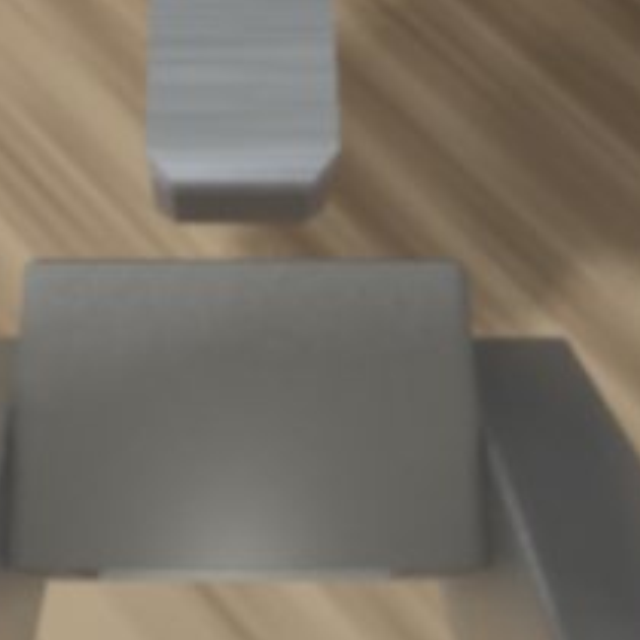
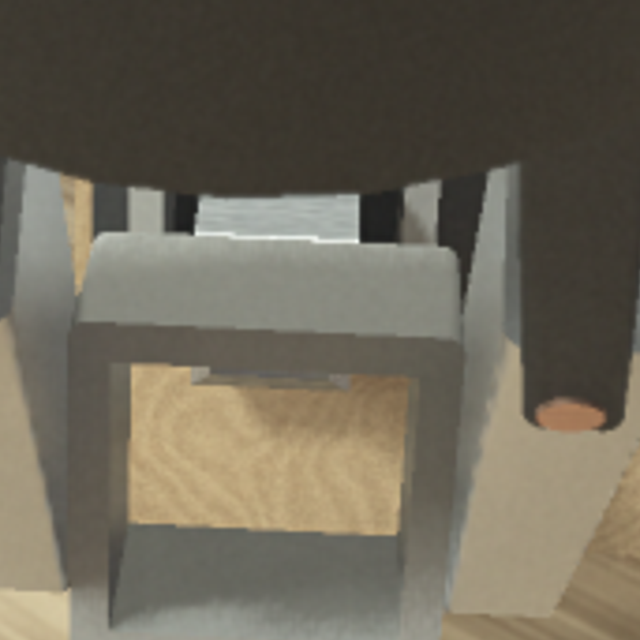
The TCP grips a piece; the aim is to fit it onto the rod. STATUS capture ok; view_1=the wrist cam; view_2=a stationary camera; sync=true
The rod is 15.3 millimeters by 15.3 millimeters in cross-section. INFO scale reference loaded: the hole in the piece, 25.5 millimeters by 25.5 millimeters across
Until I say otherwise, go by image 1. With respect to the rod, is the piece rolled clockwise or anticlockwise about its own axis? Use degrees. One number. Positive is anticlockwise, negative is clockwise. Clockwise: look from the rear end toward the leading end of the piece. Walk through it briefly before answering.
Across its leading end, its midline runs from x=50, y=310 to x=435, y=310
Matched to the rod, that would run from x=50, y=310 to x=435, y=310
So it's rolled about 0°
=> 0
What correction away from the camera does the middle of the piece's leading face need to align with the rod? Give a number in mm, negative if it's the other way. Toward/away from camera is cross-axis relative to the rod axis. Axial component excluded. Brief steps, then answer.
Image 1: leading end at x=242, y=310, rod at x=241, y=203
Image 2: leading end at x=268, y=406, rod at x=271, y=322
Let g be the gap along the axis, d the offset away from image 1's camera, and s the offset to the right in image 1
s ≈ 0.1 mm
In image 1 it looks 9.0 mm out along the axis: 0.95 g + 0.31 d = 9.0
In image 2 it looks 7.6 mm out along the axis: 0.39 g + 0.92 d - 0.05 s = 7.6
Solving: g = 7.9 mm, d = 4.9 mm
=> -4.9
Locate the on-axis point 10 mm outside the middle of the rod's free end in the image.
x=241, y=323
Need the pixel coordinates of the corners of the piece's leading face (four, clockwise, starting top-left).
x=20, y=258, x=470, y=258, x=409, y=349, x=72, y=349
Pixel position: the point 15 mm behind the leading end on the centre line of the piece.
x=243, y=497
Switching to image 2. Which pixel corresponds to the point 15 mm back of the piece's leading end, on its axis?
x=261, y=478
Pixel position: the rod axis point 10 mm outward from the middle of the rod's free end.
x=268, y=365
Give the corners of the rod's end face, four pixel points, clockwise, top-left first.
x=213, y=262, x=335, y=267, x=328, y=380, x=210, y=374
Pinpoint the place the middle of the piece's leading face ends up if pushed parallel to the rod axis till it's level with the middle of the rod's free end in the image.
x=271, y=371
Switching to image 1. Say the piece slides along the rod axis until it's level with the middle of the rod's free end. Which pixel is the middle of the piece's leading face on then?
x=242, y=221
